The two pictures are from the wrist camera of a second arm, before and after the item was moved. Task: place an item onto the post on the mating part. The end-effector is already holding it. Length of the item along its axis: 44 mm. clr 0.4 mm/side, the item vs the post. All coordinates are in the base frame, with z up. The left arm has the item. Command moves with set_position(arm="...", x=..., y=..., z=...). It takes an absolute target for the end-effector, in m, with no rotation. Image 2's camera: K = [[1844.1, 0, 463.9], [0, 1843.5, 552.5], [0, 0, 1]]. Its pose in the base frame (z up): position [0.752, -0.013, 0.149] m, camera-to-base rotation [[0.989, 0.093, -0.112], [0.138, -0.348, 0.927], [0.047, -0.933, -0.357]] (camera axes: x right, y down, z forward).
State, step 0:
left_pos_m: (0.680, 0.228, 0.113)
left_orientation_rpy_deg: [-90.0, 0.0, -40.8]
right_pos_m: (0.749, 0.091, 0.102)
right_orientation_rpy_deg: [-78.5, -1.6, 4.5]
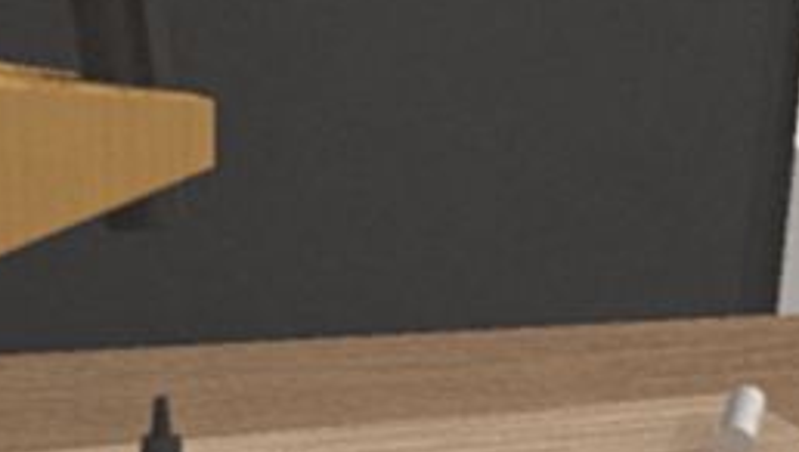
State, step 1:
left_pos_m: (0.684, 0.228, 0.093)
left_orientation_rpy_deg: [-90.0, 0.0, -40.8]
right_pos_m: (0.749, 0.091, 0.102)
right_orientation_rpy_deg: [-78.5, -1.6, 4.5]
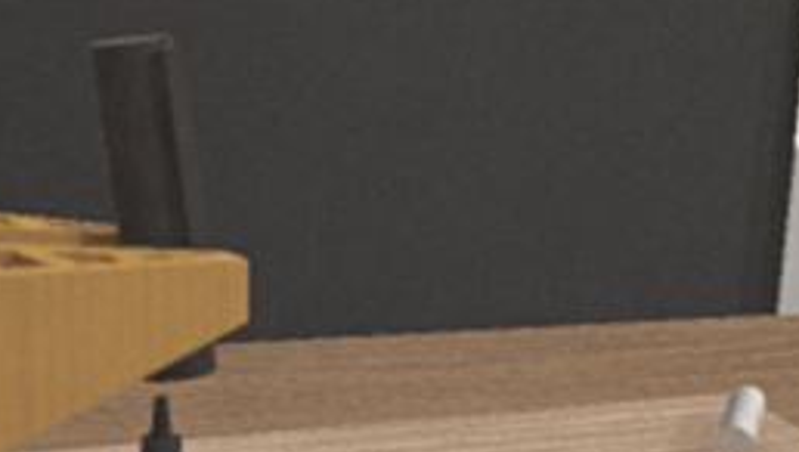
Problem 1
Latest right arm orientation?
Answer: [-78.5, -1.6, 4.5]

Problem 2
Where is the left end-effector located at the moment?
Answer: (0.684, 0.228, 0.093)
